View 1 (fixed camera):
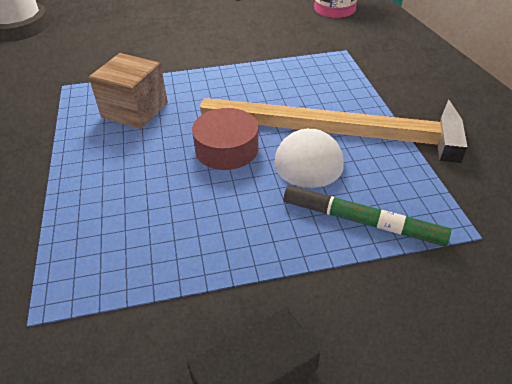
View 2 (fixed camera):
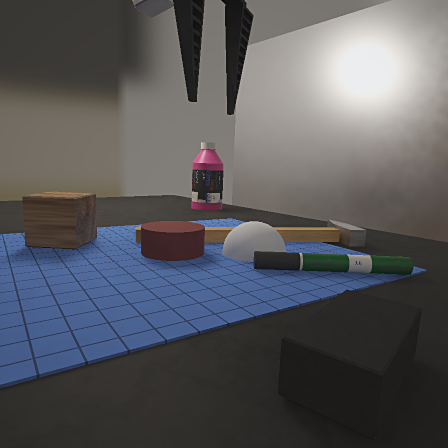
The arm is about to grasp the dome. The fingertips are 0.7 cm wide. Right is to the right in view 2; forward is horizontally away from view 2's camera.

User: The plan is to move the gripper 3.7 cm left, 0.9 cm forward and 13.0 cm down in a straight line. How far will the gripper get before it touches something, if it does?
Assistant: About 13.1 cm
